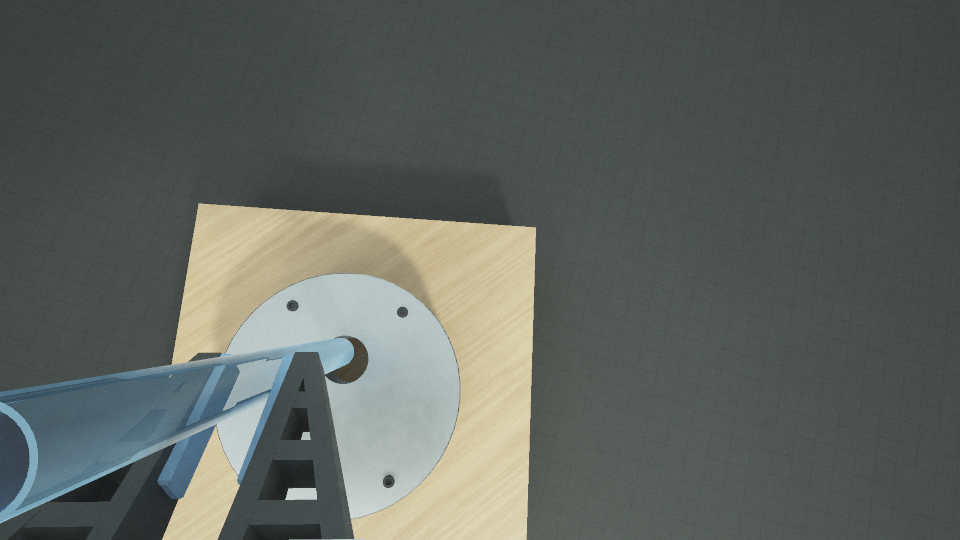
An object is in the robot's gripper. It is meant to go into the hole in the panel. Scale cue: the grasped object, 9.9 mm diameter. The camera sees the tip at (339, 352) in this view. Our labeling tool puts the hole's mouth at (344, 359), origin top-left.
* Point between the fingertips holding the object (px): (262, 361)
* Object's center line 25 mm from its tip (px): (322, 357)
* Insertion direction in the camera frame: [-0.08, 0.18, 0.98]
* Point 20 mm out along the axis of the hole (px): (332, 359)
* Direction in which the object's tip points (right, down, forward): [-0.08, 0.11, 0.99]
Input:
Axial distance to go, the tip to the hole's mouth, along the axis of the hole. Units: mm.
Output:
Hard to tell from nearly end-on: probably 3 to 22 mm. A look from the side would settle it.
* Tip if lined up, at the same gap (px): (340, 359)
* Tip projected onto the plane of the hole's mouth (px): (343, 352)
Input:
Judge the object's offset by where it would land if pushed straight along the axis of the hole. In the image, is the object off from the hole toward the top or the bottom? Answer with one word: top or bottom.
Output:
top
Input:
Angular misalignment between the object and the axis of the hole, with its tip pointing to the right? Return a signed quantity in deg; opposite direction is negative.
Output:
0
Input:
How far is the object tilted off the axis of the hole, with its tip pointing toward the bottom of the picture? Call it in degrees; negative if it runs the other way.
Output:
-4
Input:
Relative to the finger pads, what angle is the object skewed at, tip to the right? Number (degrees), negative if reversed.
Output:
-4
